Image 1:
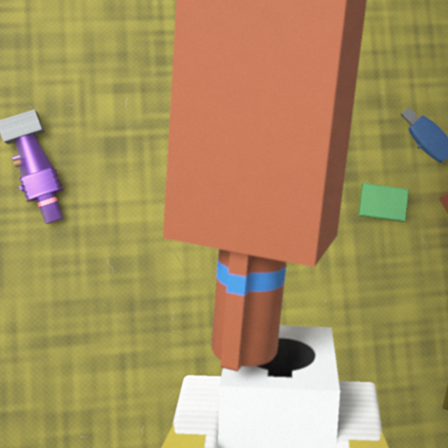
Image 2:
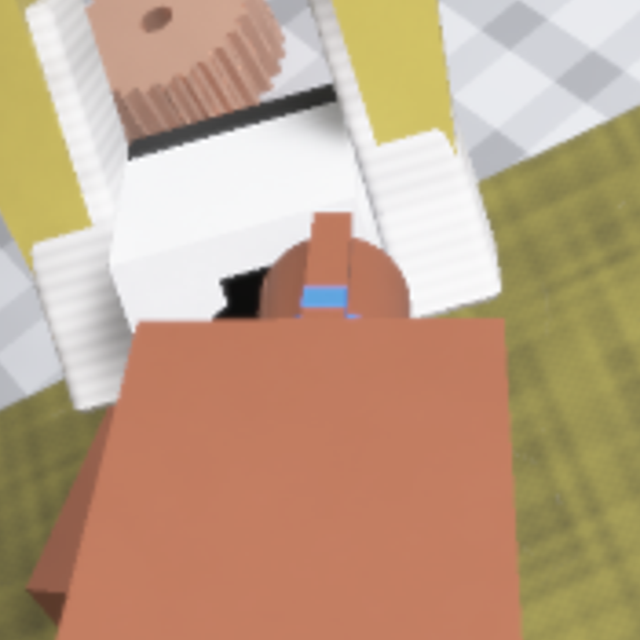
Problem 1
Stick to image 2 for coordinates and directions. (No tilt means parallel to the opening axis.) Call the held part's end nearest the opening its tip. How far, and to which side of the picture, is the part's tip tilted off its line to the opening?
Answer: 3° to the right
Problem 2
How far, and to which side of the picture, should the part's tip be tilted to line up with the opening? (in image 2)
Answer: 3° to the left
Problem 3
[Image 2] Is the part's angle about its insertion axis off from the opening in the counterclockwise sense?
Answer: No.
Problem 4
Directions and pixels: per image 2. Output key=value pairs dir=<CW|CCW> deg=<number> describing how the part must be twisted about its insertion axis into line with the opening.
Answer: dir=CCW deg=15
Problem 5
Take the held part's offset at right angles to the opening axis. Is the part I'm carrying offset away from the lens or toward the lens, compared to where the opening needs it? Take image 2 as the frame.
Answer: It's offset toward the lens.
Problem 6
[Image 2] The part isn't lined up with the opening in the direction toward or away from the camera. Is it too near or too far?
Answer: Too near
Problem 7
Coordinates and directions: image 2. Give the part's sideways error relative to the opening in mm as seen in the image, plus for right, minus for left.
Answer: +4.5 mm
